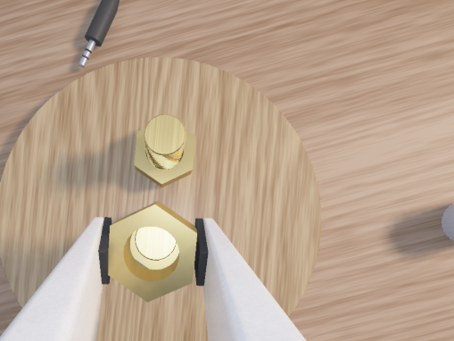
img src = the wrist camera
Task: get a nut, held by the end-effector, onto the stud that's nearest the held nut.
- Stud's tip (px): (155, 239)
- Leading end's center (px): (154, 245)
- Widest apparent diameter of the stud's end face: 40 px
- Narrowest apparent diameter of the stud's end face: 39 px
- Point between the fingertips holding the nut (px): (153, 233)
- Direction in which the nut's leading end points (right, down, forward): [0.12, -0.13, 0.98]
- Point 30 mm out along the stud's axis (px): (153, 240)

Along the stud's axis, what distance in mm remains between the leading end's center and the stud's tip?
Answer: Can't tell exactly when looking along the axis: probably 10 to 25 mm. A look from the side would settle it.
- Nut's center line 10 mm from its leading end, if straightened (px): (154, 246)
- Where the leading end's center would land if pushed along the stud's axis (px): (155, 244)

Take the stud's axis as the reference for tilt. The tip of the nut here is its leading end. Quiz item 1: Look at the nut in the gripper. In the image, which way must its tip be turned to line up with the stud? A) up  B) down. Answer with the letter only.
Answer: B

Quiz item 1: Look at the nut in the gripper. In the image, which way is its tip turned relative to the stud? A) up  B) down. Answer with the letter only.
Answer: A

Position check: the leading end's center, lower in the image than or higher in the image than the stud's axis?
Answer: Lower

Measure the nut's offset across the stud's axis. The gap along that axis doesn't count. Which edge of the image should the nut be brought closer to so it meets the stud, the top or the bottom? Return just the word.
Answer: top

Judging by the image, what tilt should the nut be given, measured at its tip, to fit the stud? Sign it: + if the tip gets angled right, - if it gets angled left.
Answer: -3°

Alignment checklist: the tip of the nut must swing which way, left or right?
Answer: left
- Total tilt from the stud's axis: 10°
